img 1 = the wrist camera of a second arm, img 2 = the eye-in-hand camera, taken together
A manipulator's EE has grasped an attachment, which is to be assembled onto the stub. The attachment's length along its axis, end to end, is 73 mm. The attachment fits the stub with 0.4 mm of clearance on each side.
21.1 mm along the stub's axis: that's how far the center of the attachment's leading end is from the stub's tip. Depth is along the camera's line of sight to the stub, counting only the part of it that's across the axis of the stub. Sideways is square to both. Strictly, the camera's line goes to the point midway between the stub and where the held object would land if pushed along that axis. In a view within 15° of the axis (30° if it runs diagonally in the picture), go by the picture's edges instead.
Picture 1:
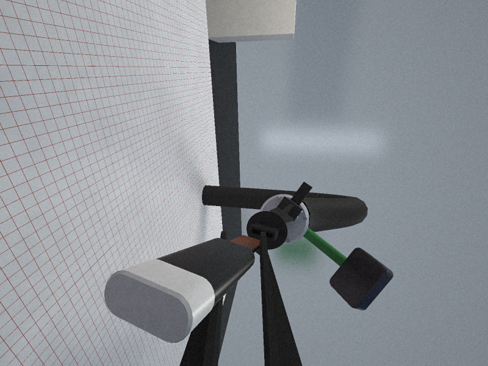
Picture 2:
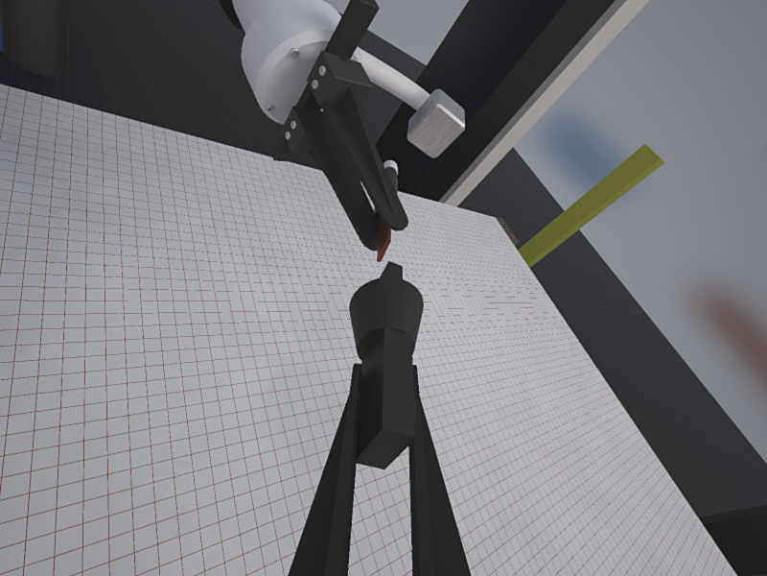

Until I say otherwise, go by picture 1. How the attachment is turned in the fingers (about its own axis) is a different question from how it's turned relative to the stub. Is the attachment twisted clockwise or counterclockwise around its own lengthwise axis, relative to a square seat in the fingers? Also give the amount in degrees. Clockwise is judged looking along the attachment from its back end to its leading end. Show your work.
Across its leading end, its midline runs from x=249, y=229 to x=275, y=236
Square in the fingers, that would run from x=251, y=224 to x=272, y=241
So it's rolled about 23° clockwise
=> 23 degrees clockwise

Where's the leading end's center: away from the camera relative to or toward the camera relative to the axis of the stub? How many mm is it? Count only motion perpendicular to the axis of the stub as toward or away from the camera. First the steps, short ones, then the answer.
Picture 1: leading end at x=261, y=233, stub at x=253, y=239
Picture 2: leading end at x=386, y=278, stub at x=383, y=250
Let g be the gap along the axis, d the offset away from picture 1's camera, and s the offset downward in picture 1
s ≈ -0.7 mm
In picture 1 it looks 7.2 mm out along the axis: 0.27 g - 0.96 d - 0.01 s = 7.2
In picture 2 it looks 11.4 mm out along the axis: 0.54 g + 0.33 d - 0.77 s = 11.4
Solving: g = 21.1 mm, d = -1.6 mm
=> 1.6 mm toward

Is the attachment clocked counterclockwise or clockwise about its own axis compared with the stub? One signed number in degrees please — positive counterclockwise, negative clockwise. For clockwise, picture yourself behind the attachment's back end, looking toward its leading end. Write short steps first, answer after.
Across its leading end, its midline runs from x=249, y=229 to x=275, y=236
Matched to the stub, that would run from x=249, y=229 to x=274, y=237
So it's rolled about 2° clockwise
=> -2

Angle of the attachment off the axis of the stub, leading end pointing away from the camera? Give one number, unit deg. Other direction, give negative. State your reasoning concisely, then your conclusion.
Leading end at x=261, y=233
50 mm back along its center line: x=272, y=226
If it were straight, that would be at x=273, y=226
The difference has a component of 0.1 px away from the camera
At about 1.15 px/mm, that's 0.1 / 1.15 = 0.1 mm
Its back end leans asin(0.1 / 50) = 0° that way
=> 0

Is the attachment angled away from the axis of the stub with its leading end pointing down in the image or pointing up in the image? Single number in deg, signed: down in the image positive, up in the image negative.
1
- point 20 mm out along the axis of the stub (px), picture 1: x=260, y=235
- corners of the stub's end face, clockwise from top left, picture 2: x=387, y=238, x=391, y=240, x=380, y=262, x=376, y=261
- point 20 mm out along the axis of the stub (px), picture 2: x=382, y=276
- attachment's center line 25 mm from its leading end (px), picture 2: x=385, y=321
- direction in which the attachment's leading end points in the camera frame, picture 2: [0.02, -0.63, 0.77]
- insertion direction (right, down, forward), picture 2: [0.02, -0.62, 0.78]
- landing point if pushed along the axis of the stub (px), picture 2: x=387, y=251
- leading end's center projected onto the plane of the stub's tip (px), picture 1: x=254, y=237
